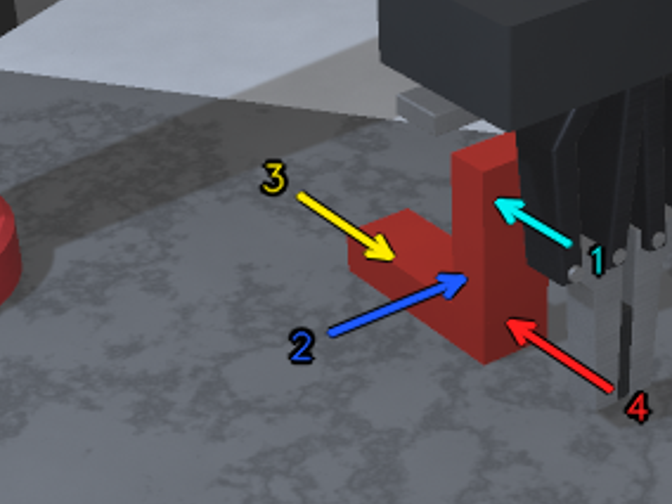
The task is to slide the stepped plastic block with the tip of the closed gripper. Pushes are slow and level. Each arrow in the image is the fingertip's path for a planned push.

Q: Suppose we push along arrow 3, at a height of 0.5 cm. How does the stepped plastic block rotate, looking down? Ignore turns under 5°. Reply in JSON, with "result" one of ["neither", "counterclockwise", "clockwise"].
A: {"result": "neither"}
